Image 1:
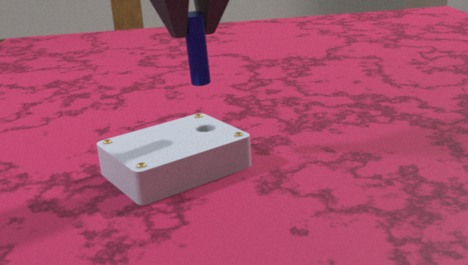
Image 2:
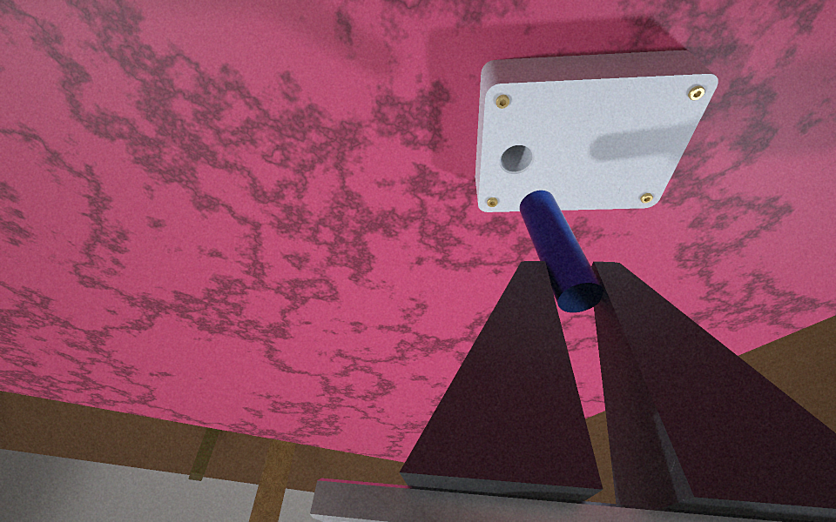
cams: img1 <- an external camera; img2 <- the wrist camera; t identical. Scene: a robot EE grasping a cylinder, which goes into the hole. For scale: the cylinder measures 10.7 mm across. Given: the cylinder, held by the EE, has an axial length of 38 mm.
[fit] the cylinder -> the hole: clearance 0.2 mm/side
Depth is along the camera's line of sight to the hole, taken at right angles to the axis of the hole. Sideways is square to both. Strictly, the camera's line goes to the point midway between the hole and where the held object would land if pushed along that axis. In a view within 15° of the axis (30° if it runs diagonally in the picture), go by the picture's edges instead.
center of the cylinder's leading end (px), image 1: (200,82)
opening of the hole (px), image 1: (205,128)
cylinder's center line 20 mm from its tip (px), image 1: (196,47)
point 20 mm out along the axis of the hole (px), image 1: (202,94)
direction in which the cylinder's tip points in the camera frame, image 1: [0.08, 0.88, 0.47]
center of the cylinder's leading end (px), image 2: (536,205)
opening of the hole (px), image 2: (516,159)
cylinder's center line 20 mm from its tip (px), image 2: (557,248)
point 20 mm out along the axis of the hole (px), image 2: (525,195)
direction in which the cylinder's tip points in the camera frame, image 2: [-0.05, -0.68, 0.73]
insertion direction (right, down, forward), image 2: [0.03, -0.75, 0.67]
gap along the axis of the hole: 27.9 mm
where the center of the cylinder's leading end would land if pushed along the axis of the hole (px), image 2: (523,153)
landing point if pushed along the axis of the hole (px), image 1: (204,130)

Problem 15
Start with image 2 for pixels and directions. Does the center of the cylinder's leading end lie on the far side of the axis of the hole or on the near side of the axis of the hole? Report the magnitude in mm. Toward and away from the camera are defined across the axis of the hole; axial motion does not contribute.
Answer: 1.7 mm to the near side

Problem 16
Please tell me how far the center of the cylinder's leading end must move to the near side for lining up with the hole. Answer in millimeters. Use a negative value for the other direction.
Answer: -1.7

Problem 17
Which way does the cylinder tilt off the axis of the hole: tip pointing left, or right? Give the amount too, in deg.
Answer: 6 degrees left

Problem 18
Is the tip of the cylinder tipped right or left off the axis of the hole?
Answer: left

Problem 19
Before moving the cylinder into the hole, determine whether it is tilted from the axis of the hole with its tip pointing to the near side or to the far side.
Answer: far side

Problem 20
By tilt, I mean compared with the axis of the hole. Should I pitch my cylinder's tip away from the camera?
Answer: No.

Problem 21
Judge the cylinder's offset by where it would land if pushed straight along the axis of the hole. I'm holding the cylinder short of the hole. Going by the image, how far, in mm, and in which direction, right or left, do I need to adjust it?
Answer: 2.7 mm, left

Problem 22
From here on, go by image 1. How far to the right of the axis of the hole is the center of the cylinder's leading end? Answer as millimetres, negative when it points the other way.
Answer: -0.5

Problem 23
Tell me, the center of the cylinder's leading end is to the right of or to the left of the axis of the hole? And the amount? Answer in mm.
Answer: 0.5 mm left
